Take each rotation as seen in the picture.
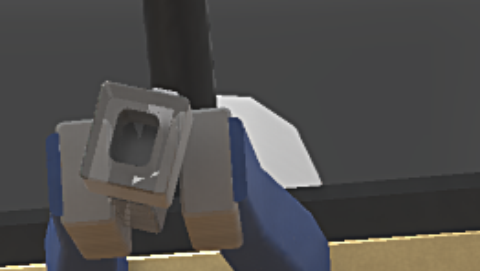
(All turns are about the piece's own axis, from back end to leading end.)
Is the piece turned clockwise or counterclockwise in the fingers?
clockwise
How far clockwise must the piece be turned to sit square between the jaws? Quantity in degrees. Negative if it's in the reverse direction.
-17
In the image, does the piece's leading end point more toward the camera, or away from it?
toward
